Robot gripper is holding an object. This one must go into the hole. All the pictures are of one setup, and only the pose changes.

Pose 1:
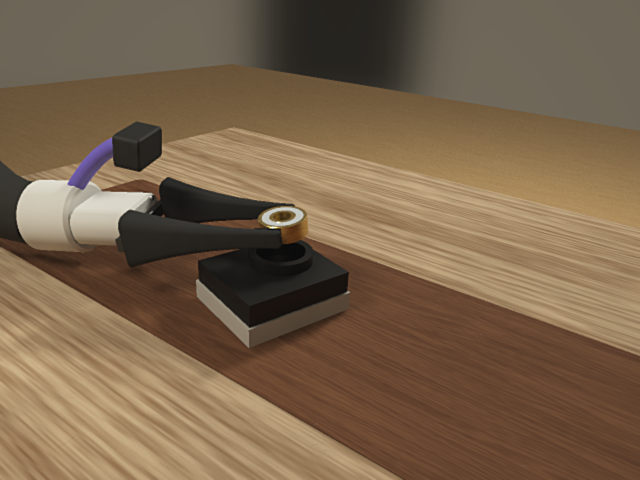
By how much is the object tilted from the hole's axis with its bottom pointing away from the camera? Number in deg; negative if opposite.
3
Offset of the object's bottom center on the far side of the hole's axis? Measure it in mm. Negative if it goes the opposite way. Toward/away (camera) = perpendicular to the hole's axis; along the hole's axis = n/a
8.1
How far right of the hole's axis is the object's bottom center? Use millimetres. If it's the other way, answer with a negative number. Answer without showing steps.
2.4
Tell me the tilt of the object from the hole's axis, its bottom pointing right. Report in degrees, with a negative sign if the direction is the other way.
7
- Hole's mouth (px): (280, 250)
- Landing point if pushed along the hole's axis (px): (283, 245)

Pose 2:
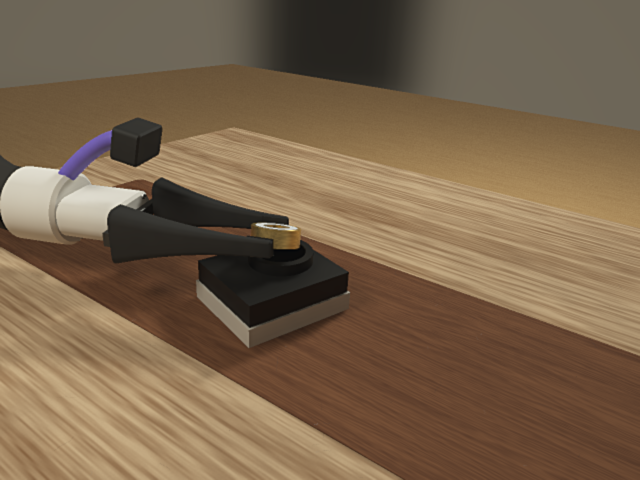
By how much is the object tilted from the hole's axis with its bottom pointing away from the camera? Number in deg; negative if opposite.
-17
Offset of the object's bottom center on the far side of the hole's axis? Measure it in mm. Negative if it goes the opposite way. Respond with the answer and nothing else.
-1.9
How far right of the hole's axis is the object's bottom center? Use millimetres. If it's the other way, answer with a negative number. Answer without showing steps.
-4.9
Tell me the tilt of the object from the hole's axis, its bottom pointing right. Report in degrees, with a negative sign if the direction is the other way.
-4
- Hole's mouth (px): (280, 250)
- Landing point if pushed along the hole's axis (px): (274, 251)

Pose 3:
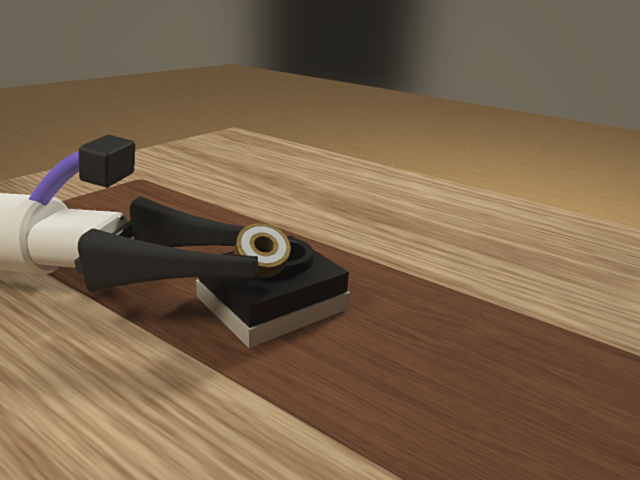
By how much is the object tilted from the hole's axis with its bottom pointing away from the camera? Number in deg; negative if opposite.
26
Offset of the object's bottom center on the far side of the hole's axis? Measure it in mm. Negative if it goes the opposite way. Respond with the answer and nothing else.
-29.7
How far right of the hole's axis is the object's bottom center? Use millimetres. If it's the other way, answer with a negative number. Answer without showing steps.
-16.0
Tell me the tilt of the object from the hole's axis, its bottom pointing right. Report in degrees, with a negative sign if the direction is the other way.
-12
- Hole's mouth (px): (280, 250)
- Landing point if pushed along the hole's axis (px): (260, 267)

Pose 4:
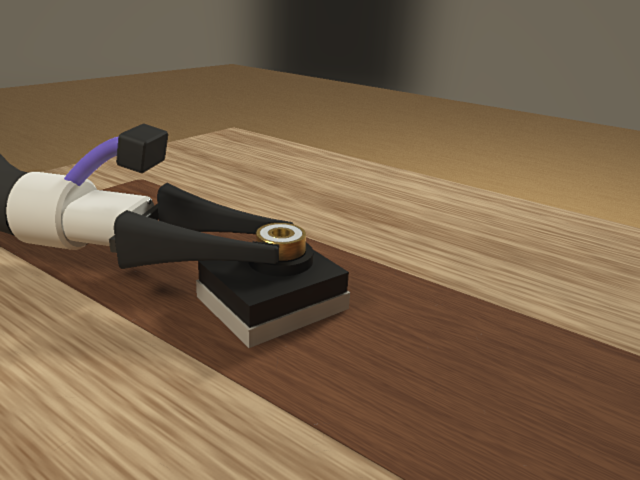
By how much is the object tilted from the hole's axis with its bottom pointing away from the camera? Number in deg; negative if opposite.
0
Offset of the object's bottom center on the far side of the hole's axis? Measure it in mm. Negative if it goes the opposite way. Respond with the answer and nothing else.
0.0
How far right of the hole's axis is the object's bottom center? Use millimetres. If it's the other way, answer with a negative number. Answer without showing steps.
0.0
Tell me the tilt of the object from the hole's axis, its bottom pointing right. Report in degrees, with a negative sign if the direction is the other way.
0
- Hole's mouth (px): (280, 250)
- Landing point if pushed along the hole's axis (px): (280, 250)

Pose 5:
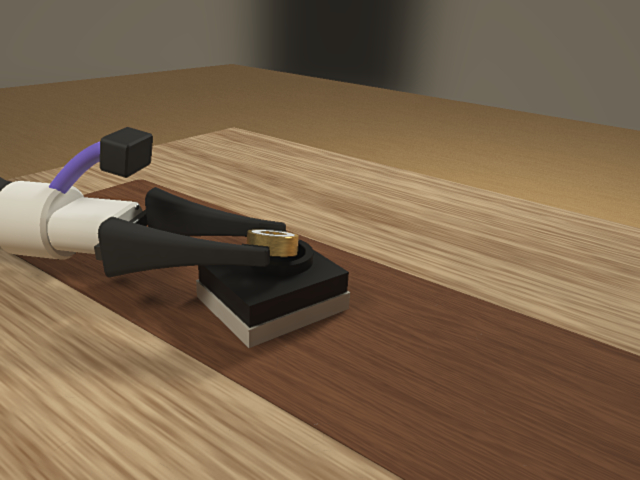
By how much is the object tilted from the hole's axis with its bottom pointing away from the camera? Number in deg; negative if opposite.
-18
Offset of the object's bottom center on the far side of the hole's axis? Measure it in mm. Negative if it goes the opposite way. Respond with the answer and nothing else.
-15.8
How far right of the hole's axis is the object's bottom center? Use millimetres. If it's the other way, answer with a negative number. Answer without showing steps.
-7.3
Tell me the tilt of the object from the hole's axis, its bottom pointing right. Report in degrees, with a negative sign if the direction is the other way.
-4
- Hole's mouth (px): (280, 250)
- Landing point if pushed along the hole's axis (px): (271, 259)

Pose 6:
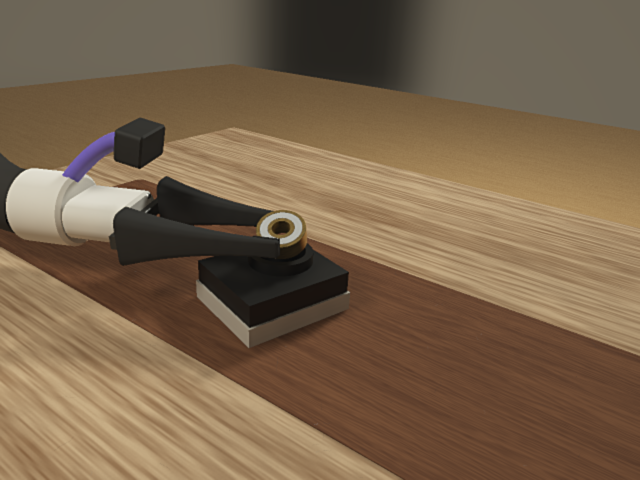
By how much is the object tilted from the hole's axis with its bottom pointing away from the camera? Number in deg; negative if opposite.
24
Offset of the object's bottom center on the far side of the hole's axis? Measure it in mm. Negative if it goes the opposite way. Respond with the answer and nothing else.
1.9
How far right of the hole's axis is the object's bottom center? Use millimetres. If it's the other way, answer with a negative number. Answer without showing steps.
1.3
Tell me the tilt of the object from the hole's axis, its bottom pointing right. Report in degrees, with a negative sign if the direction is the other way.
6
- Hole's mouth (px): (280, 250)
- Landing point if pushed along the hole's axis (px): (282, 249)

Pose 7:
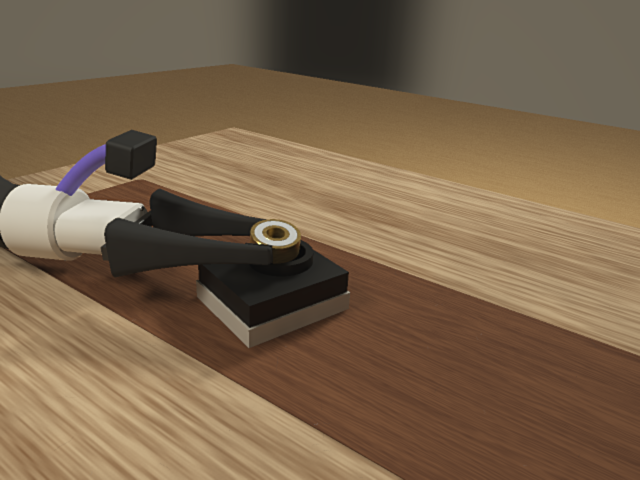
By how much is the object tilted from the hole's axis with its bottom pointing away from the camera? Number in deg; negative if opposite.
10
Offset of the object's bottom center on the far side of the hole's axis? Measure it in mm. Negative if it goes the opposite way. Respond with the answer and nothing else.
-4.8
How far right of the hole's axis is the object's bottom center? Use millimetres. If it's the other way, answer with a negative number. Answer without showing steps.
-5.3
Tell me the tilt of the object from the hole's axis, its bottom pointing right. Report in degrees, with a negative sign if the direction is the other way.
-4
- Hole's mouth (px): (280, 250)
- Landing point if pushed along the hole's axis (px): (274, 252)

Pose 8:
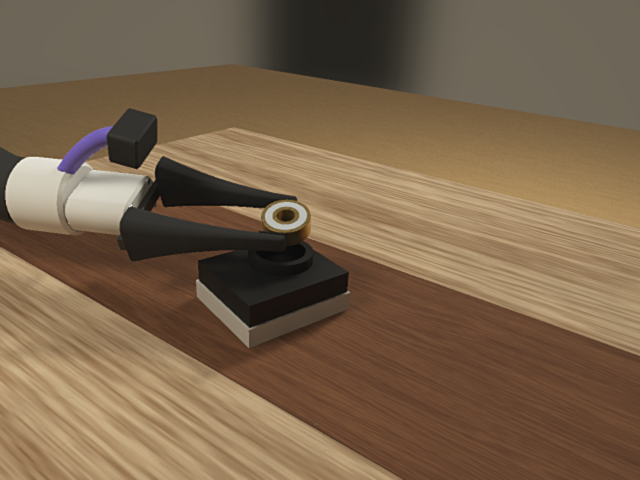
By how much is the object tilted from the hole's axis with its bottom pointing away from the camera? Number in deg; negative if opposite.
19
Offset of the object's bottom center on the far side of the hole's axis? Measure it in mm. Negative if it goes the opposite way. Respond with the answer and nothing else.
10.1
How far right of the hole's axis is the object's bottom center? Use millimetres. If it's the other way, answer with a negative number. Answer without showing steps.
4.4
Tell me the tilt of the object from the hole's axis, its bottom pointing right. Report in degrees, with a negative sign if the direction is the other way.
4
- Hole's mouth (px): (280, 250)
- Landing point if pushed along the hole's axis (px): (286, 244)
